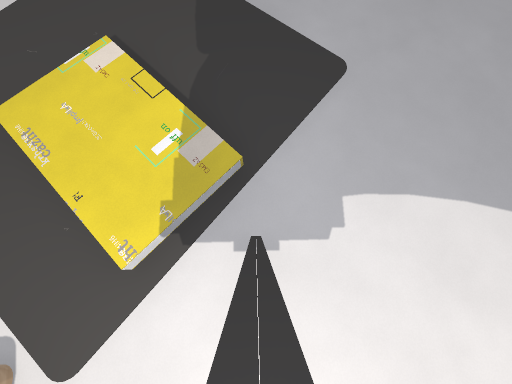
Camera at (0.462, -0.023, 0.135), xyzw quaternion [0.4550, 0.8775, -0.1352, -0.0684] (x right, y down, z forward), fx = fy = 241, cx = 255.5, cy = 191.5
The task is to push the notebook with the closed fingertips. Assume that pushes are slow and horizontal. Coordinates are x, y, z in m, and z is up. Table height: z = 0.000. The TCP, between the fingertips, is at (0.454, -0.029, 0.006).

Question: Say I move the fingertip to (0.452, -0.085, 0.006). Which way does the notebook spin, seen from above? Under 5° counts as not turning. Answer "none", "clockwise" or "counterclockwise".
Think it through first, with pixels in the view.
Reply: The push goes from (256, 246) to (178, 185).
In the view, it goes mostly left.
The center of mass is at (117, 138).
The push's line passes through the center of mass.
Pushing left, through the center of mass, slides it with almost no turn.
Answer: none

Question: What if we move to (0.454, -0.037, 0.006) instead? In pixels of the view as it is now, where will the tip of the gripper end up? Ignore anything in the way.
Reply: (243, 237)
